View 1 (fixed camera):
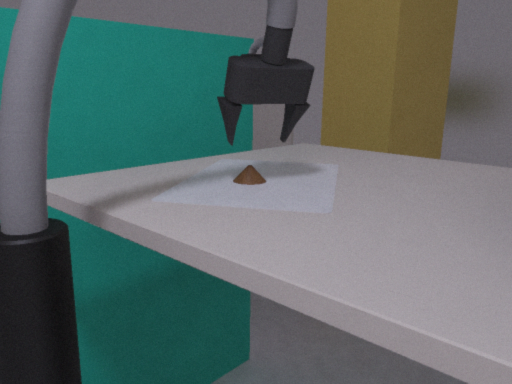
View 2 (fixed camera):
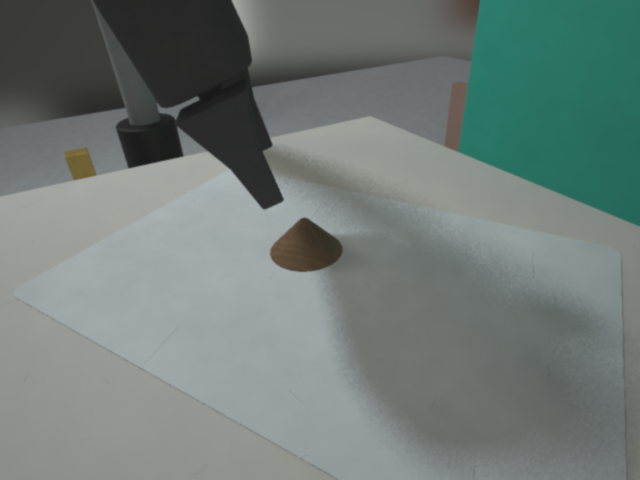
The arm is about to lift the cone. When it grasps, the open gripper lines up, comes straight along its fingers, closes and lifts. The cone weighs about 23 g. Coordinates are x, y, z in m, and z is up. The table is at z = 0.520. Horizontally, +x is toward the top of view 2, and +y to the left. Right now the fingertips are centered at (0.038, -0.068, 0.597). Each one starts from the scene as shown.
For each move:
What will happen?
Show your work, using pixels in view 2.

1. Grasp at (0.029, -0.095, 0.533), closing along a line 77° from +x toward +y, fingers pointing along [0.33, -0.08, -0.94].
Open fingertips: (248, 240) and (368, 252)
Their height above the table: 0.013 m
Way in: clear.
The fingers overlap it by 0.010 m from their tips.
They meet a corner or a slope.
That's too steep for friction to hold.
Answer: It slips out of the fingers as they lift.

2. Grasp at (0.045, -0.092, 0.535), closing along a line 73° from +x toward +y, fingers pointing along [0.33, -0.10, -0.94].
Open fingertips: (249, 227) and (363, 241)
Their height above the table: 0.015 m
Way in: clear.
The fingers overlap it by 0.017 m from their tips.
They meet a corner or a slope.
That's too steep for friction to hold.
Answer: It slips out of the fingers as they lift.
